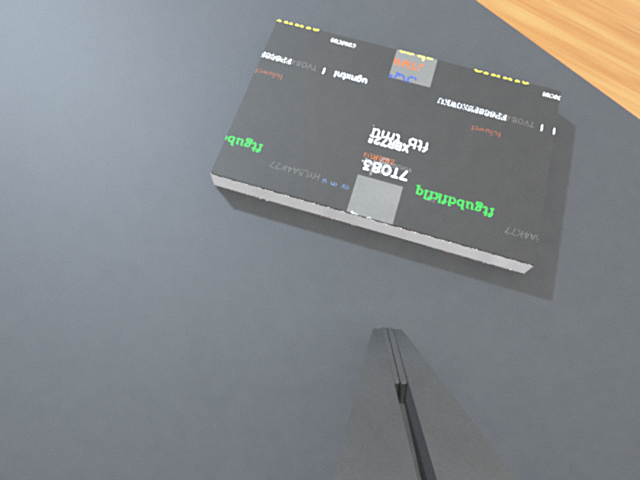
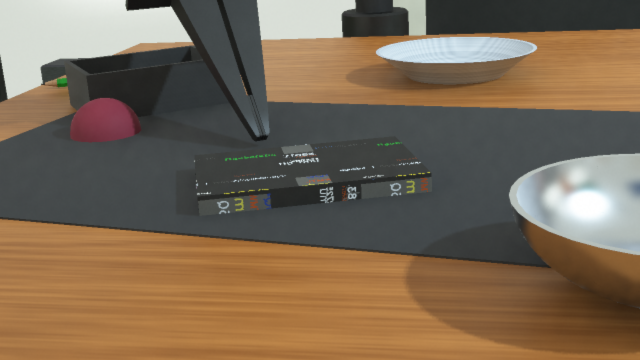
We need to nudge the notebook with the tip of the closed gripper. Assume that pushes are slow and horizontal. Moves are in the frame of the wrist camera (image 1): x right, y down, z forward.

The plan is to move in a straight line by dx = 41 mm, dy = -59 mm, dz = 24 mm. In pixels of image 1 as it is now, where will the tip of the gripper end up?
(478, 179)

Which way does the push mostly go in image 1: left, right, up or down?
up

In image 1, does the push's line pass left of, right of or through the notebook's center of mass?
Right of it

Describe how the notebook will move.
It slides, and turns counterclockwise by about 20° (seen from above).

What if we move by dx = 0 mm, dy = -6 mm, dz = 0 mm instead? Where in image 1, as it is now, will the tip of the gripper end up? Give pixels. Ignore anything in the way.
(386, 320)

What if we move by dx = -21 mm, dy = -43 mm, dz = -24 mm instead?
(328, 212)
